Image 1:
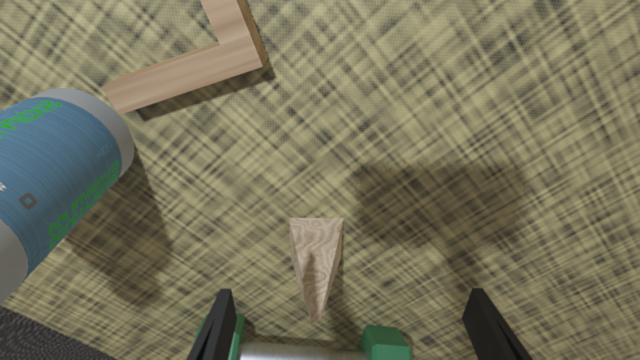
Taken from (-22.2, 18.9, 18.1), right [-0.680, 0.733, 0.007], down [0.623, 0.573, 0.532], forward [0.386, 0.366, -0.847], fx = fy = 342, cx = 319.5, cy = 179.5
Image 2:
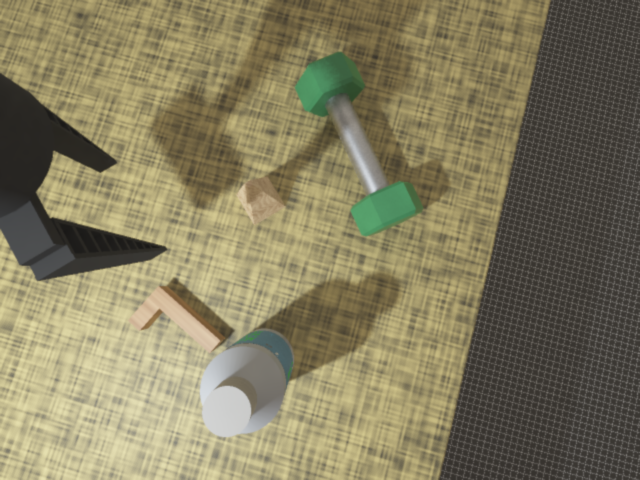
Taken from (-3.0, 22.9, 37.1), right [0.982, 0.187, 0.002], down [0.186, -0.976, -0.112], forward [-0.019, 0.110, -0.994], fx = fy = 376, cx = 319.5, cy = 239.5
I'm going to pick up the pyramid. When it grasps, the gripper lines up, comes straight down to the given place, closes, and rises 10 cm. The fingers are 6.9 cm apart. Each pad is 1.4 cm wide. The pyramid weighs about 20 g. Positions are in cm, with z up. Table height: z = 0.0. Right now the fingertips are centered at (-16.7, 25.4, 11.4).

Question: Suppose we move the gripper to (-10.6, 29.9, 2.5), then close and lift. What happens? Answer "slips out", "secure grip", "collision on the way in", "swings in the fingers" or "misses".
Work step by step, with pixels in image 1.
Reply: Open fingertips: (265, 263) and (374, 263)
Their height above the table: 2.5 cm
Way in: clear.
The fingers overlap it by 4.0 cm from their tips.
Width at the pads: 2.3 cm
Once gripped, the pads press on it about 15° from head-on.
Weight: about 20 g
Center of mass: (315, 257), 0.2 cm horizontally from the middle of where it's gripped
The pads can hold that.
Answer: secure grip
